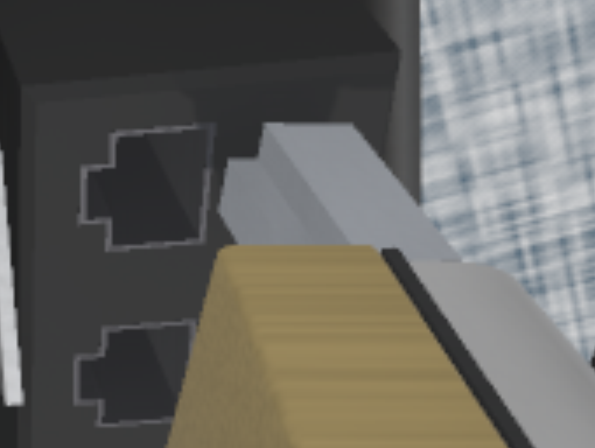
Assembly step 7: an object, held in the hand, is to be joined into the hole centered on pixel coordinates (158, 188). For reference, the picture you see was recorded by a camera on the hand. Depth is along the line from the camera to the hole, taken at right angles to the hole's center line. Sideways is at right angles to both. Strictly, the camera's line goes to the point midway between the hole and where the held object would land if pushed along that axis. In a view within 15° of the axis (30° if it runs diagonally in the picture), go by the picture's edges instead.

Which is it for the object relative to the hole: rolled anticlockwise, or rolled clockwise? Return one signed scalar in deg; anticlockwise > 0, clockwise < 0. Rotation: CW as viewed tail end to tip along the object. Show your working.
Across its tip, its midline runs from (236, 183) to (350, 184)
Matched to the hole, that would run from (235, 188) to (351, 178)
So it's rolled about 7° clockwise
=> -7
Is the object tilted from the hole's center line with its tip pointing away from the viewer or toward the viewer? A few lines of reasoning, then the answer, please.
Tip at (293, 183)
10 mm back along its center line: (366, 288)
If it were straight, that would be at (364, 298)
The difference has a component of 8.8 px toward the viewer
At about 9.71 px/mm, that's 8.8 / 9.71 = 0.9 mm
Its tail end leans asin(0.9 / 10) = 5° that way, so its tip points away from the viewer
=> Away
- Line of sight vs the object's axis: 48°
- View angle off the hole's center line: 51°
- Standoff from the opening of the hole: 2.1 mm
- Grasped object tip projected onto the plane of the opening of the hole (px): (279, 162)
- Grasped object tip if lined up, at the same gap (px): (169, 210)
